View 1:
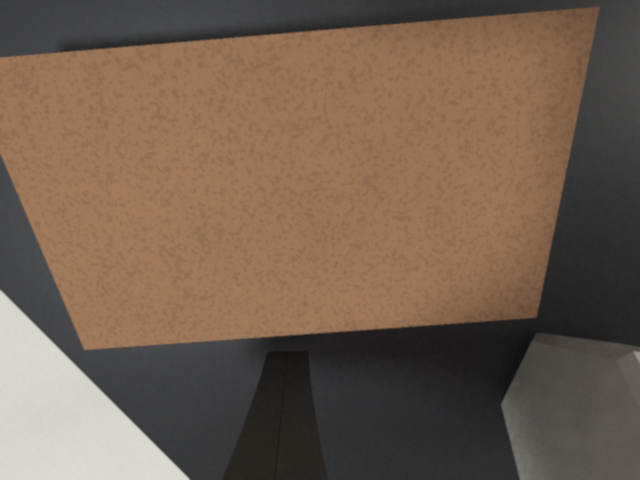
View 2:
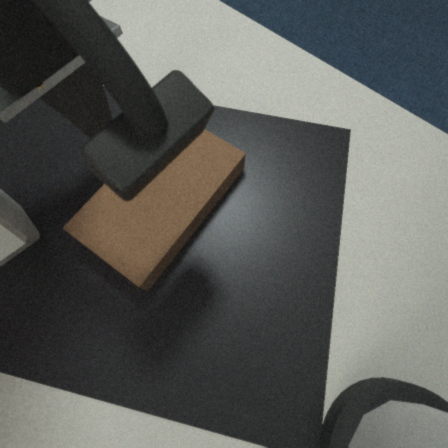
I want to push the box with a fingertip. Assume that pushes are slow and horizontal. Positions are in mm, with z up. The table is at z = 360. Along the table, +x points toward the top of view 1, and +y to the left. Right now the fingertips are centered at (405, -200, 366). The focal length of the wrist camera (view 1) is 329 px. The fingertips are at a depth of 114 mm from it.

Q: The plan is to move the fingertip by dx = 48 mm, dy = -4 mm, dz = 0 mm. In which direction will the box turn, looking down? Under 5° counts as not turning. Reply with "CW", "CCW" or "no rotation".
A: no rotation

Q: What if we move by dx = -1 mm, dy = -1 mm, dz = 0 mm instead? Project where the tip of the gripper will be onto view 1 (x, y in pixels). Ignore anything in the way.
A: (292, 358)
